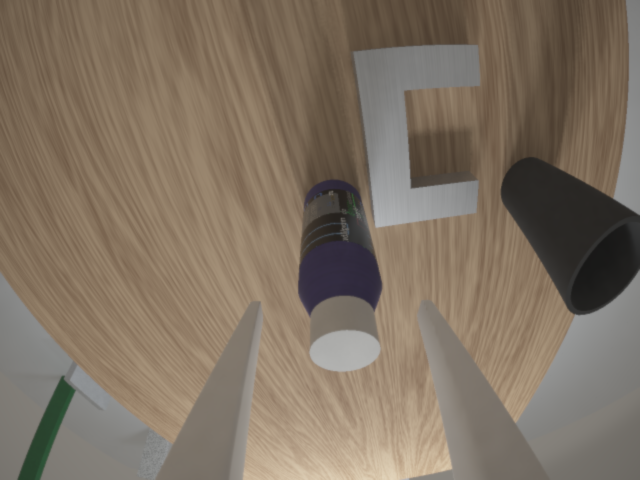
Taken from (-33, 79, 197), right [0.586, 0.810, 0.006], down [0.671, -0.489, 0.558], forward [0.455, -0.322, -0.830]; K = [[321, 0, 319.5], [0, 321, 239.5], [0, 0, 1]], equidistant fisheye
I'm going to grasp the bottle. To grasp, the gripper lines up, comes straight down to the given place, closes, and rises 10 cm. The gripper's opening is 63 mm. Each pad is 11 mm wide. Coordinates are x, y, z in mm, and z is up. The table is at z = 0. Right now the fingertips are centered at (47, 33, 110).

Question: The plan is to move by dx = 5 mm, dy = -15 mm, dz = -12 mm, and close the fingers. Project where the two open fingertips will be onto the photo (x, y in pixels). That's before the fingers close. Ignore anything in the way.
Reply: (248, 309) and (387, 309)

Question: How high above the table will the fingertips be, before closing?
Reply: 98 mm

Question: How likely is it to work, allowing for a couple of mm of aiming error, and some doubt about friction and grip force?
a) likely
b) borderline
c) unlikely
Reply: a
